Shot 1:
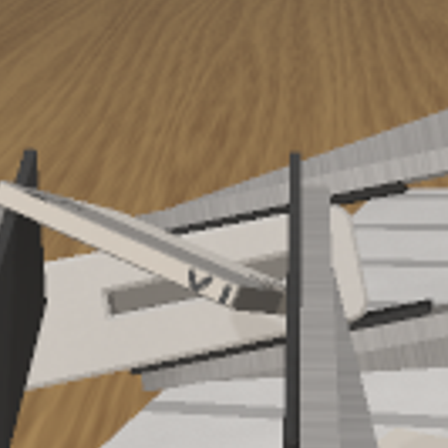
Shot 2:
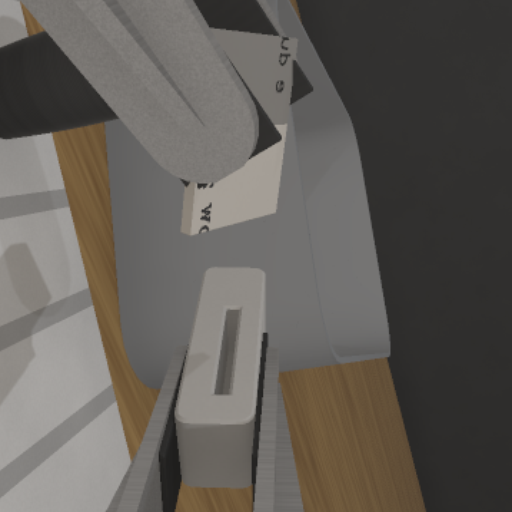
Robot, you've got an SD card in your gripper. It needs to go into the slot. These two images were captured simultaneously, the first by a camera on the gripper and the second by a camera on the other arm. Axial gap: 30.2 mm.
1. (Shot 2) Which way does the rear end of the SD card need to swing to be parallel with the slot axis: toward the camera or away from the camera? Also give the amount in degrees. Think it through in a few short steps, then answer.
If it were straight, the SD card would be seen about 58° from end-on
It's seen about 73° from end-on
Its rear end leans 73 - 58 = 15° away from the camera, so its leading end points toward the camera
Answer: Toward, 15°

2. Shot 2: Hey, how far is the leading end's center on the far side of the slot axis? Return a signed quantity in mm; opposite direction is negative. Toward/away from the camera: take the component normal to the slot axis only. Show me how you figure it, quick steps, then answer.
Leading end at (232, 222), slot at (227, 346)
Gap along the axis ≈ 30.2 mm
Pushed straight in, it lands at (236, 351)
Its miss has a component of 5.3 px toward the camera
Scale that way ≈ 3.45 px/mm
Offset = 5.3 / 3.45 = 1.5 mm
Answer: -1.5

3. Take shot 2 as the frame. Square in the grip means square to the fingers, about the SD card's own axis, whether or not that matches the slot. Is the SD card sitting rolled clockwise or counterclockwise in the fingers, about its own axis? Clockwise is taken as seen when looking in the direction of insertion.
Clockwise

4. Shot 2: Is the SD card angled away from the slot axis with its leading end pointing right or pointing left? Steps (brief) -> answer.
Leading end at (232, 222)
30 mm back along its center line: (251, 45)
If it were straight, that would be at (226, 52)
The difference has a component of 26.7 px right
At about 6.4 px/mm, that's 26.7 / 6.4 = 4.2 mm
Its rear end leans asin(4.2 / 30) = 8° that way, so its leading end points left
Answer: Left

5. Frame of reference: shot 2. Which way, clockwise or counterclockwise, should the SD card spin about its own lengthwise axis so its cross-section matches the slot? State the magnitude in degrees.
Counterclockwise, 34°
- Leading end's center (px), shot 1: (216, 264)
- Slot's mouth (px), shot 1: (207, 283)
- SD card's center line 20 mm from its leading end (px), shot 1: (156, 251)
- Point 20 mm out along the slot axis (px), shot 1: (207, 285)
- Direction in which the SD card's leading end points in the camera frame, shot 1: [0.22, 0.29, 0.93]
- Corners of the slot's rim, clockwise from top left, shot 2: (226, 307), (239, 307), (229, 392), (213, 392)
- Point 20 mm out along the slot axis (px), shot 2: (224, 265)
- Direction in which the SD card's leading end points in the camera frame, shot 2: [-0.13, 0.95, 0.28]
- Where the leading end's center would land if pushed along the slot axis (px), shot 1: (215, 265)

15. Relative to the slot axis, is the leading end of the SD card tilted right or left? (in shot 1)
Right

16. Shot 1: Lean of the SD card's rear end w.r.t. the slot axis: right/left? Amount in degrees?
Left, 17°

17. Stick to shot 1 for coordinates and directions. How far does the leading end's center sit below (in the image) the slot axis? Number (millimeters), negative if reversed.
-2.2

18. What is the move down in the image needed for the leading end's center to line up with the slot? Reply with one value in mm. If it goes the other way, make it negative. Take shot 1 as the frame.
2.2
